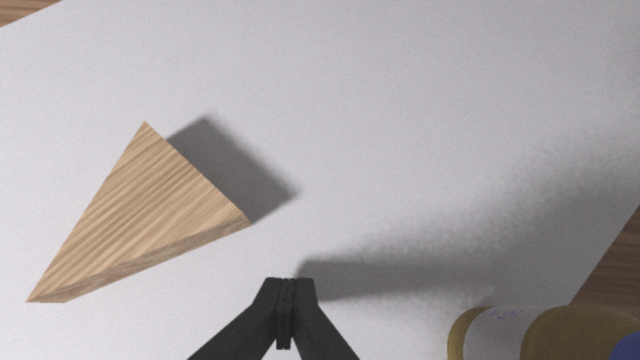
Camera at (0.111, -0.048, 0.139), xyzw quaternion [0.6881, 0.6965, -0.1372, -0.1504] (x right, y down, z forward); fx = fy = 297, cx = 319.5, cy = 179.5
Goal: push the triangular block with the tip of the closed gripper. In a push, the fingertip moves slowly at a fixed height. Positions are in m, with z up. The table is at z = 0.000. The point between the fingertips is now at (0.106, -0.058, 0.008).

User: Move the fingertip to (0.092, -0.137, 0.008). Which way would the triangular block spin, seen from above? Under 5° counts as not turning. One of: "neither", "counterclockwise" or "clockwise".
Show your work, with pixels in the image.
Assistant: The push goes from (289, 294) to (102, 259).
In the image, it goes mostly left.
The center of mass is at (153, 211).
The push's line passes below the center of mass.
Pushing left, below the center of mass, turns it clockwise.
Answer: clockwise
